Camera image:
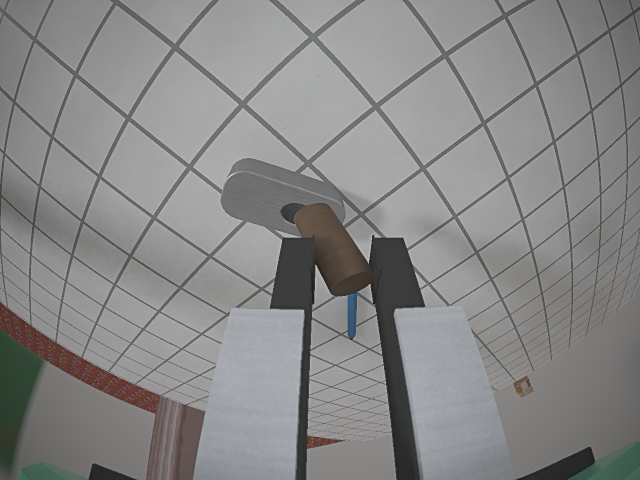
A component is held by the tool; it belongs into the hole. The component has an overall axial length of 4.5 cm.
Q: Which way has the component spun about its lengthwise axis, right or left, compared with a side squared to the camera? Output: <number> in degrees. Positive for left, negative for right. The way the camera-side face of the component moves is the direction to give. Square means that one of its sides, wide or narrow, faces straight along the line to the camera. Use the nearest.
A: -23
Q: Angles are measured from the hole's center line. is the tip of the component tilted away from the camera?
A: no
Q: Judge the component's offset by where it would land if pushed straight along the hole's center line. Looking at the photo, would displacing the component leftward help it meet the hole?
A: Yes
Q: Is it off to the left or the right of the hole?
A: right
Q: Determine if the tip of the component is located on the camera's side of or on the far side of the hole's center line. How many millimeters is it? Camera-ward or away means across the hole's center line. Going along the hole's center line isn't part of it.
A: 17.1 mm to the camera's side
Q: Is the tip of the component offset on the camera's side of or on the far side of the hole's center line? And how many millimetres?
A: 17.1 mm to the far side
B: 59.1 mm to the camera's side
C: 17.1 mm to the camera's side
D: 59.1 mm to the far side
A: C
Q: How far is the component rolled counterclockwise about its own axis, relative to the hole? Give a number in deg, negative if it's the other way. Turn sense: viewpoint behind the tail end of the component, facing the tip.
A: 24
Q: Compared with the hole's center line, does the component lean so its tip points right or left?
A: Left
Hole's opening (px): (298, 215)
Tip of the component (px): (312, 214)
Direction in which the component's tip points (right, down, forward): [-0.38, -0.66, 0.64]
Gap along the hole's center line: 25.3 mm
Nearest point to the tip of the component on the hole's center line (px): (298, 242)
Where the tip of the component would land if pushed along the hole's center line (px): (310, 189)
